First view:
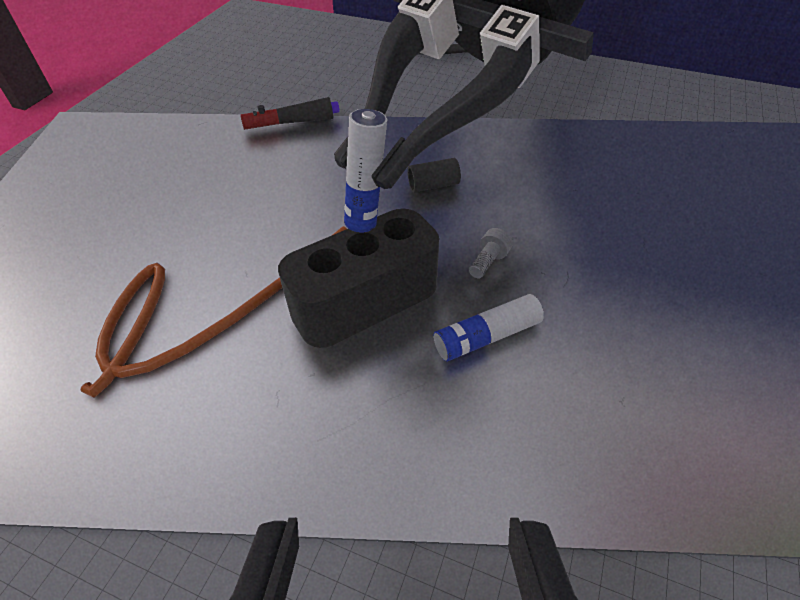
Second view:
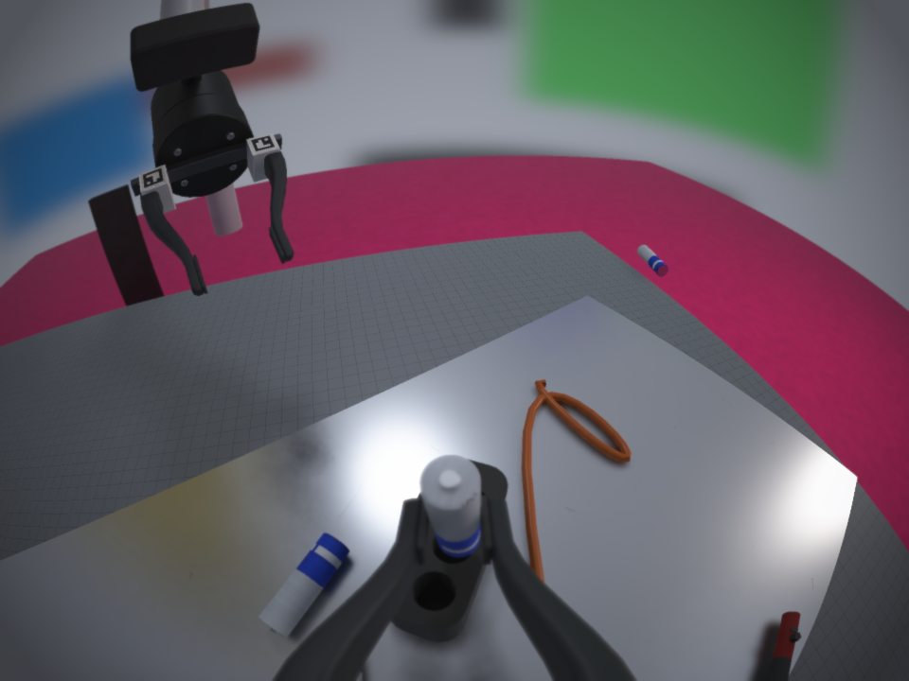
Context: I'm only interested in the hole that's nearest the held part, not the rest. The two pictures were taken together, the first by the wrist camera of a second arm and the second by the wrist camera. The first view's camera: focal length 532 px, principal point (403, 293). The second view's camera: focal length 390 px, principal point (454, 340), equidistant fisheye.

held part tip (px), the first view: (360, 222)
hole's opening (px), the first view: (362, 244)
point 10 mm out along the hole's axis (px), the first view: (361, 227)
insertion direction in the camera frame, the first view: [0.01, 0.65, 0.76]
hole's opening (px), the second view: (452, 545)
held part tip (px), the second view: (458, 538)
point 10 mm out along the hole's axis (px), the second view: (452, 534)
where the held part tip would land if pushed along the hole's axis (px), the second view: (458, 549)
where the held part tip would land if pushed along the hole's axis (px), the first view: (361, 240)
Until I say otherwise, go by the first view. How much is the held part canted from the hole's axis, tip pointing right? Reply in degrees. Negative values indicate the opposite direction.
-8
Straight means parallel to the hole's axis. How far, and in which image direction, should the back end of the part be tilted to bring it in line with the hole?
8° to the left
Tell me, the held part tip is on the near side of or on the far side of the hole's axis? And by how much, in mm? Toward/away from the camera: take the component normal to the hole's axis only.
far side, 2.6 mm
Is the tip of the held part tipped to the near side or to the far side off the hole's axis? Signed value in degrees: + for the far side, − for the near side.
-4
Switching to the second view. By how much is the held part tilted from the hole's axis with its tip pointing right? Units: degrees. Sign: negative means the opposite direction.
3
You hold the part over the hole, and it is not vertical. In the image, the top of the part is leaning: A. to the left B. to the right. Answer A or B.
A
